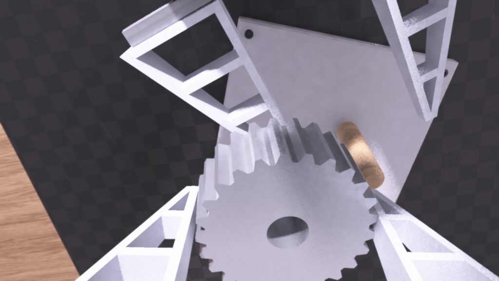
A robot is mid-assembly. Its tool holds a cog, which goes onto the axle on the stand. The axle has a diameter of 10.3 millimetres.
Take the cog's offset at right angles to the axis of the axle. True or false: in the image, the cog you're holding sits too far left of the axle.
True
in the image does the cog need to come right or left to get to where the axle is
right
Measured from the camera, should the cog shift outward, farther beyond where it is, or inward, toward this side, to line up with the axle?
Outward
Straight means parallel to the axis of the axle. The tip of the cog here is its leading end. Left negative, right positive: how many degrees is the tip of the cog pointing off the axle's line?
-4°
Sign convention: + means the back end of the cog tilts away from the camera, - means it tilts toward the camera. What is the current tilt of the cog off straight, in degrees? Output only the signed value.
+3
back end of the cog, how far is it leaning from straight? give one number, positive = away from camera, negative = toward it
+3°
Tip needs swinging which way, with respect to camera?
Away from the camera.
